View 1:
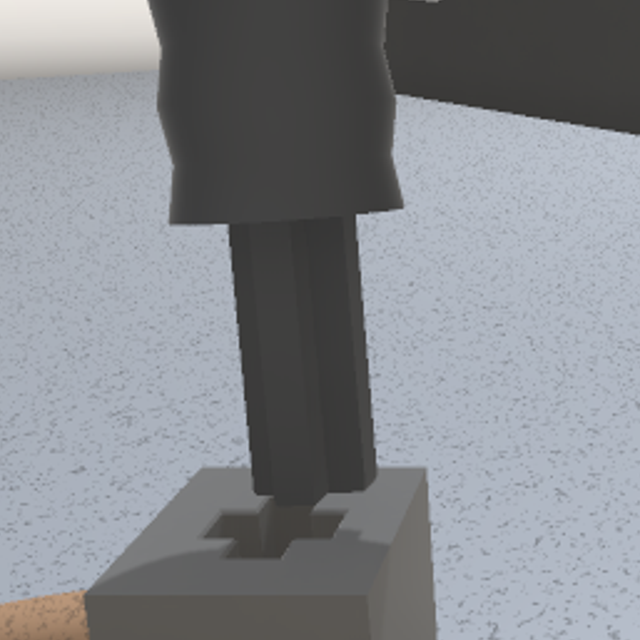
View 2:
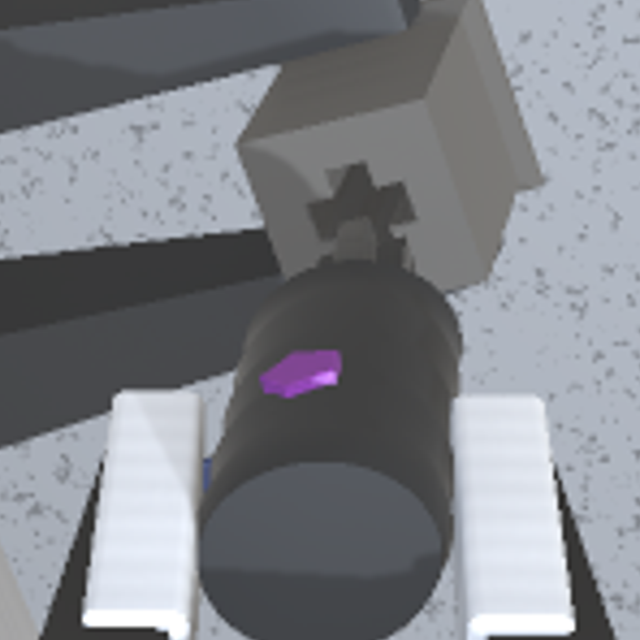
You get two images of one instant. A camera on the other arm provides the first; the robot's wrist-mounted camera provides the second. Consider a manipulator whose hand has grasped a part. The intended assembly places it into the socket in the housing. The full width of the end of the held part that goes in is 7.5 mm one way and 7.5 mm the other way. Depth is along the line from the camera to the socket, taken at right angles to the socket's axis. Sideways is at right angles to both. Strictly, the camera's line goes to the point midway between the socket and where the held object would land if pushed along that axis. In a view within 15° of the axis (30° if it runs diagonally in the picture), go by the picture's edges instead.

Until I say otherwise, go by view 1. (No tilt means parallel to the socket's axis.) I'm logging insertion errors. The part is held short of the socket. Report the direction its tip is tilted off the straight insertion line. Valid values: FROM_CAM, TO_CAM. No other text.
TO_CAM

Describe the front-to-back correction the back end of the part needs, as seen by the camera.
Leaning toward the camera

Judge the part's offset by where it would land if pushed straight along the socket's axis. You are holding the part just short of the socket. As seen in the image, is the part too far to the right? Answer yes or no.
Yes

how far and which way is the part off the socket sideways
3 mm right
